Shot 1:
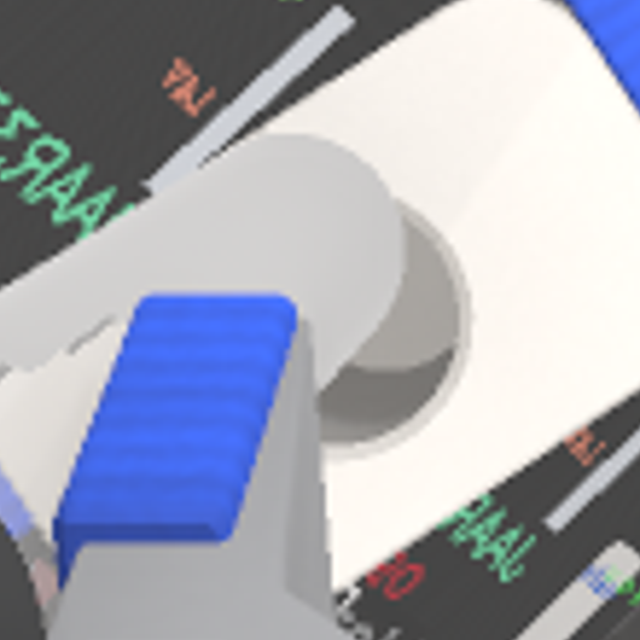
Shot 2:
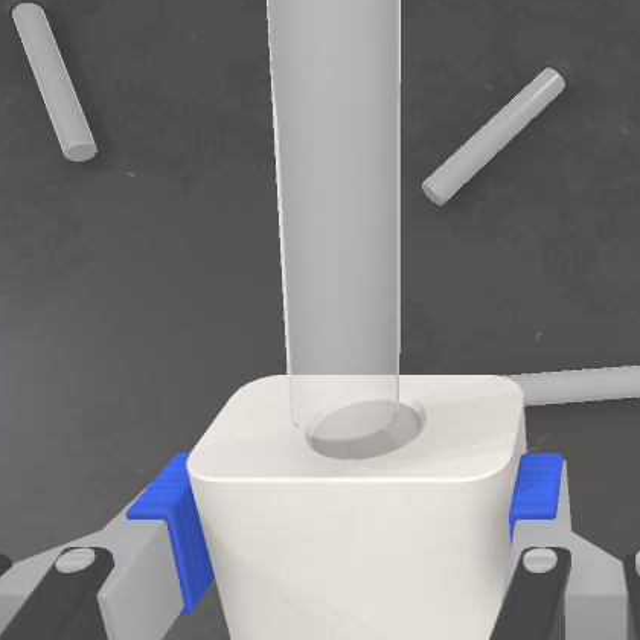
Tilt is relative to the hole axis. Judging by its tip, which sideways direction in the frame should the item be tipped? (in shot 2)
Right

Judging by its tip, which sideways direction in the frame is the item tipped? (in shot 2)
Left

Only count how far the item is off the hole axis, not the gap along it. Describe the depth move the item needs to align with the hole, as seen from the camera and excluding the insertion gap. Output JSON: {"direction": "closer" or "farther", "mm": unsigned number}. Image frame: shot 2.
{"direction": "farther", "mm": 5.5}

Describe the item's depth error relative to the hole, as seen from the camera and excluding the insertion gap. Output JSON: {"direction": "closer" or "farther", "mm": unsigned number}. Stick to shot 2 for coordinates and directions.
{"direction": "closer", "mm": 5.5}

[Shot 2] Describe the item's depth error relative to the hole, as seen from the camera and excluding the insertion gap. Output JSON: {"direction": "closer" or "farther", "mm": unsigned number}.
{"direction": "closer", "mm": 5.5}

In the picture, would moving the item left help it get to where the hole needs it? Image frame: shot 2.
No
